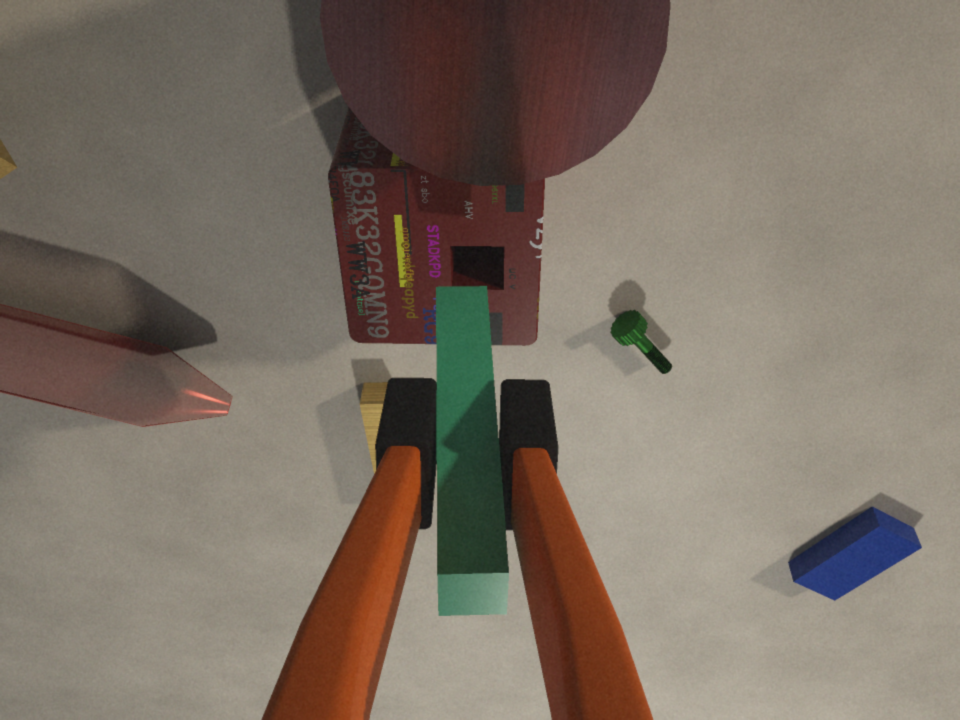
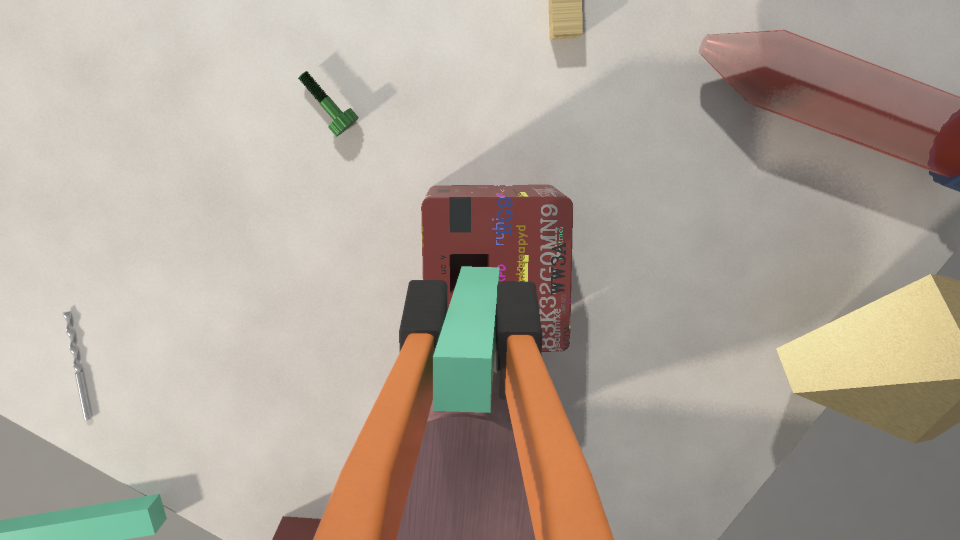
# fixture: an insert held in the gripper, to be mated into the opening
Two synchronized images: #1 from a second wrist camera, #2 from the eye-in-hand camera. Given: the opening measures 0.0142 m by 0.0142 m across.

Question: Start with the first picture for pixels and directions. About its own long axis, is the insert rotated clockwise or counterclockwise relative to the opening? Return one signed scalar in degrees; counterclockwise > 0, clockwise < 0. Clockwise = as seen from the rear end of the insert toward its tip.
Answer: -1
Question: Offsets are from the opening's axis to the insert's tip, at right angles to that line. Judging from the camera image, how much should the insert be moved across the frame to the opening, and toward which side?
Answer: 3.5 mm toward the right
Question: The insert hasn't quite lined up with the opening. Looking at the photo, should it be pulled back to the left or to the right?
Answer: It should be pulled back to the right.
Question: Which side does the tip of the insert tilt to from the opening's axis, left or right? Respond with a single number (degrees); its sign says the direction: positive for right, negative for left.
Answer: -4
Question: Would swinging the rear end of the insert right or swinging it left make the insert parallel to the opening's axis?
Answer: left
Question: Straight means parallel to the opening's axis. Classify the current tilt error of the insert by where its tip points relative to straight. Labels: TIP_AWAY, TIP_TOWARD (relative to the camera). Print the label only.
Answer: TIP_AWAY
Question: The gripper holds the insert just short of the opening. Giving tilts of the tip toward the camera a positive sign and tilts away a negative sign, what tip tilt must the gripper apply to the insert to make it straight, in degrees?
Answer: +2°
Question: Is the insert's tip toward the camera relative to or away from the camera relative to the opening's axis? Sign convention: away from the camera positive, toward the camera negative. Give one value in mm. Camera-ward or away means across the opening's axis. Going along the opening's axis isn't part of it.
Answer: -0.1
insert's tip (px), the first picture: (461, 306)
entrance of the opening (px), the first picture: (477, 268)
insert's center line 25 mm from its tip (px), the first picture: (464, 372)
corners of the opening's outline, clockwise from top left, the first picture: (450, 245), (504, 246), (503, 289), (451, 289)
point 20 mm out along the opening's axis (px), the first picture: (474, 315)
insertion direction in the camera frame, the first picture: [0.03, -0.67, 0.74]
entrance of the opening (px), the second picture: (469, 273)
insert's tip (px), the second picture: (480, 285)
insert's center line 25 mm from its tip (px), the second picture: (476, 306)
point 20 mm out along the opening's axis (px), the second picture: (470, 286)
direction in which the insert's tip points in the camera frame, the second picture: [0.05, -0.23, 0.97]
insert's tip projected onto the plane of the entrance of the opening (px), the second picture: (479, 274)
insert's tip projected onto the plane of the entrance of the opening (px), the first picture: (464, 267)
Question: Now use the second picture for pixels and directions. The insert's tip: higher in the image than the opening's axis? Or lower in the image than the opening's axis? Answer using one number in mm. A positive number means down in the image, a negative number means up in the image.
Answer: 0.3
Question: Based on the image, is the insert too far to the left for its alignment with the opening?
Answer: No
